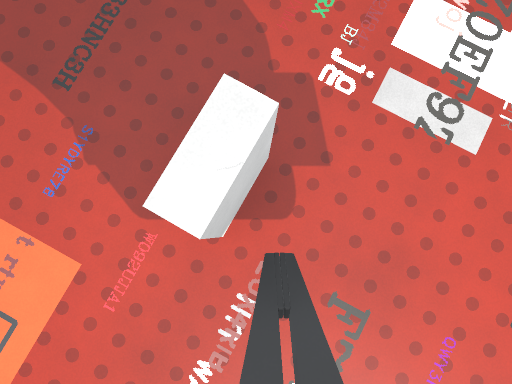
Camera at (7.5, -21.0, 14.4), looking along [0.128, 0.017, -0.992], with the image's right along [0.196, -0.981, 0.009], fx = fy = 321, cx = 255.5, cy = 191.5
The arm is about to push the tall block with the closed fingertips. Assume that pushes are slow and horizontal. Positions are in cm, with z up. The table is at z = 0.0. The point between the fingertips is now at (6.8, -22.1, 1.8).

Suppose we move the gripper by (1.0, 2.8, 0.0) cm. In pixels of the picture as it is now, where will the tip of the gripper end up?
(213, 216)

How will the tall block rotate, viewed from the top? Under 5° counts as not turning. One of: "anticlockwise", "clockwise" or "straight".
clockwise
